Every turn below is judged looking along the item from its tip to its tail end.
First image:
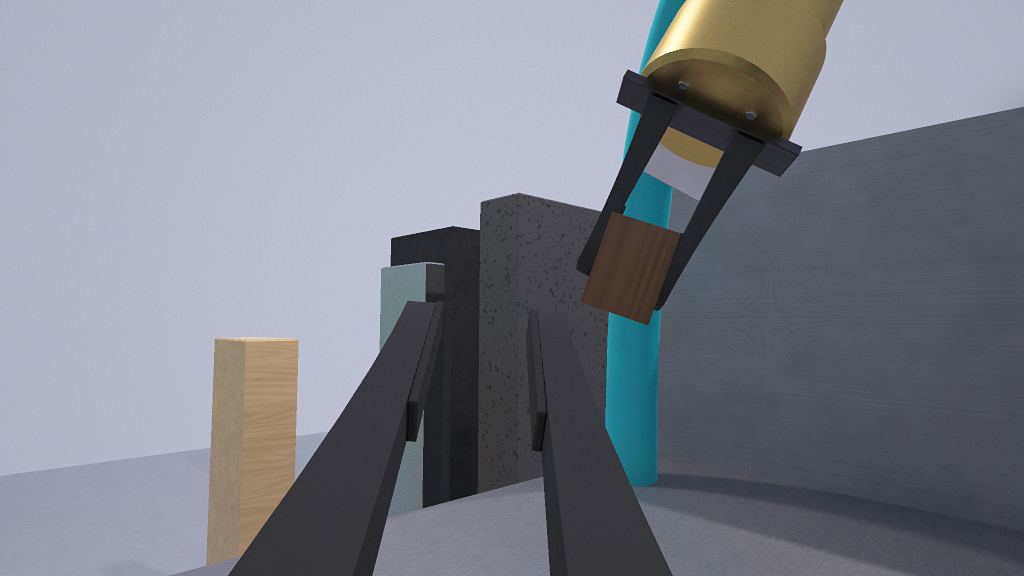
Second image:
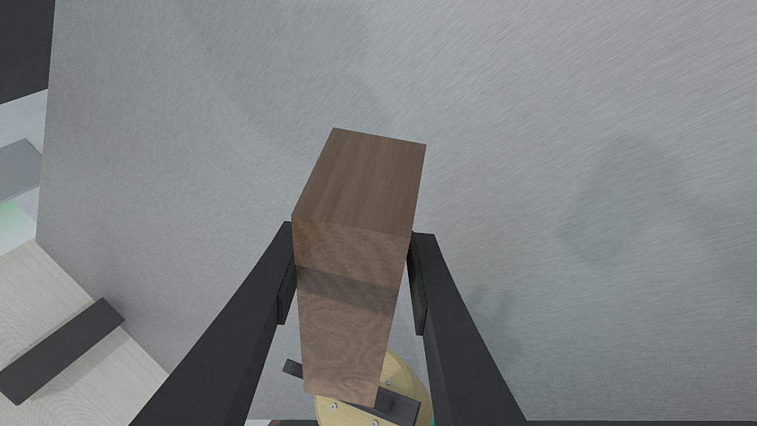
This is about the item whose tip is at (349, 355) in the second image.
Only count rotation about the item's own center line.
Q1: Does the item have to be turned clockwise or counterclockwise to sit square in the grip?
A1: clockwise
